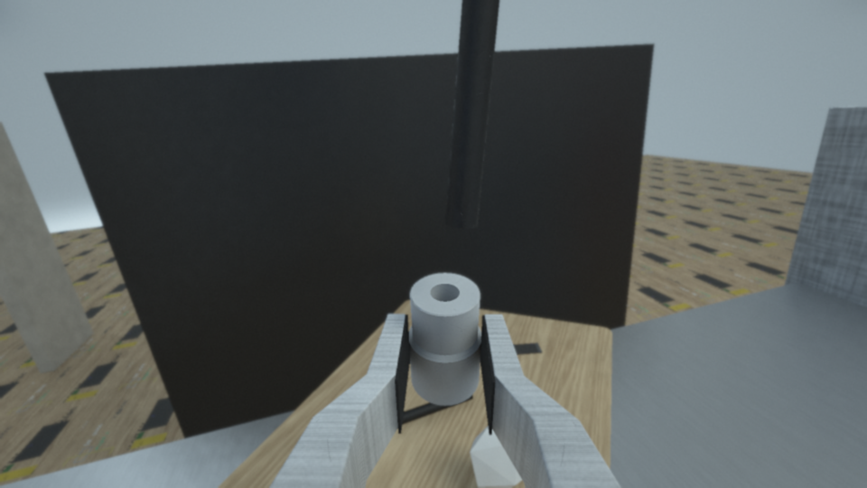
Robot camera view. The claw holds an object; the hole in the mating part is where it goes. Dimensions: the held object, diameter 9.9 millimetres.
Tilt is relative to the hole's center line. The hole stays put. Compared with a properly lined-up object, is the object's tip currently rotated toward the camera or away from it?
The tip is rotated 13.7° toward the camera.
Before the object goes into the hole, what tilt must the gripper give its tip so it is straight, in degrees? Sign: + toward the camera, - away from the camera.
-13.7°
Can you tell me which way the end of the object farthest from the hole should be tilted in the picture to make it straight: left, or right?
Left
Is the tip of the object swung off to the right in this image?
No.
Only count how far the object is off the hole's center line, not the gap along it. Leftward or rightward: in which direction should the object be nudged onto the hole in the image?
Leftward
